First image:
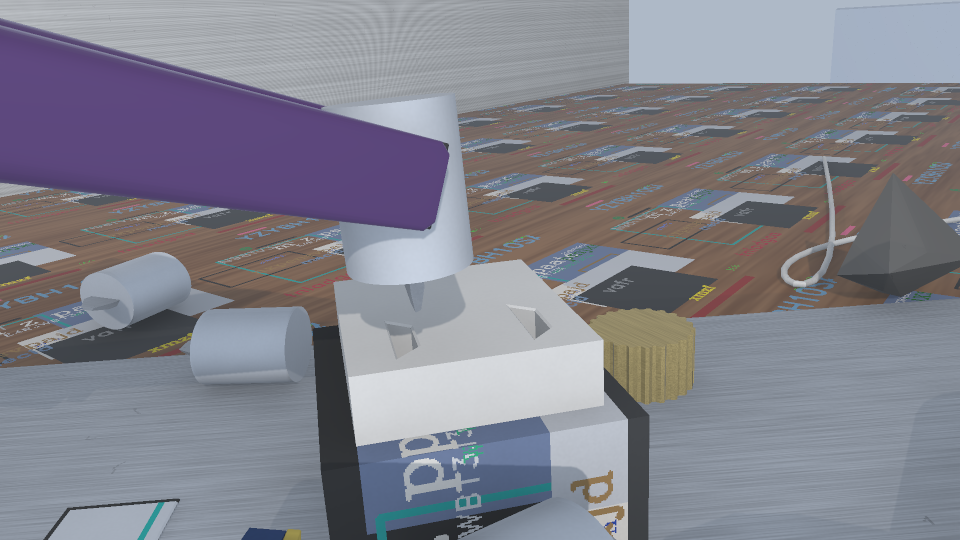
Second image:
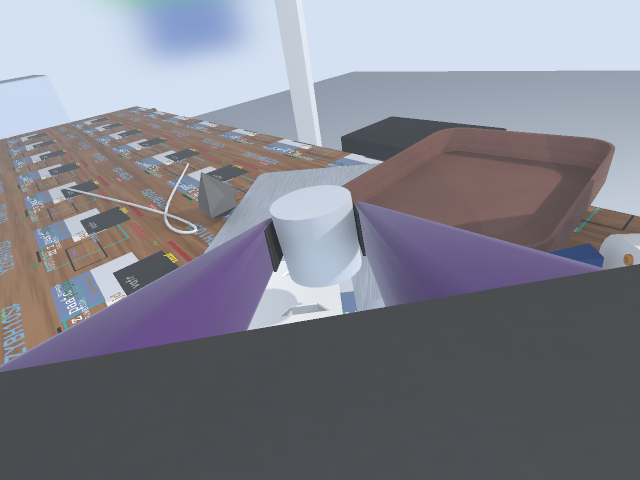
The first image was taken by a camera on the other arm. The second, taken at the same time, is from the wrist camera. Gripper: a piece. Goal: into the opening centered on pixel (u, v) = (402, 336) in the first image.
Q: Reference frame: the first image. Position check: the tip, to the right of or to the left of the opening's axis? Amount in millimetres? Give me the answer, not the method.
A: 3.4 mm right
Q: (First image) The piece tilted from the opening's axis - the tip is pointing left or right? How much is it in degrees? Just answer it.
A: 3° right
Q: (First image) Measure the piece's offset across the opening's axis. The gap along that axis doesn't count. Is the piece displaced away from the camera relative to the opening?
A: No
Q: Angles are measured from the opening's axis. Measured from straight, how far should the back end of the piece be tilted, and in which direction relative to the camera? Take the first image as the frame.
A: 3°, toward the camera
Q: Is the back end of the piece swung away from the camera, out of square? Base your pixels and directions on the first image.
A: Yes
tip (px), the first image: (416, 307)
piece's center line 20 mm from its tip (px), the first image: (403, 210)
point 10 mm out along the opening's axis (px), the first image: (399, 294)
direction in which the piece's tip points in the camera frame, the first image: [0.11, 0.96, 0.25]
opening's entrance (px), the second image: (303, 308)
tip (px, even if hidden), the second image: (329, 283)
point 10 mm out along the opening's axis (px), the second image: (300, 292)
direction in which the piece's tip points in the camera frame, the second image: [0.19, 0.81, 0.56]
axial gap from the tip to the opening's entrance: 11.4 mm
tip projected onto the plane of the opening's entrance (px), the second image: (332, 302)
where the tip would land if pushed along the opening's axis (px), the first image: (420, 358)
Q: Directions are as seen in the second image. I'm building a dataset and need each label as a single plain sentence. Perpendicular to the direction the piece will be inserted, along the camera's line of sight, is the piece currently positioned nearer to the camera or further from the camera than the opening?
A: It is positioned further from the camera.
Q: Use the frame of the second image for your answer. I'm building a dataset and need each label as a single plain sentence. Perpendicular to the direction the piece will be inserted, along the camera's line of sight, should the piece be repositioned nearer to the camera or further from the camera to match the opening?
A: It should be repositioned nearer to the camera.
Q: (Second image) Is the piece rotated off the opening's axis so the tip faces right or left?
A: right
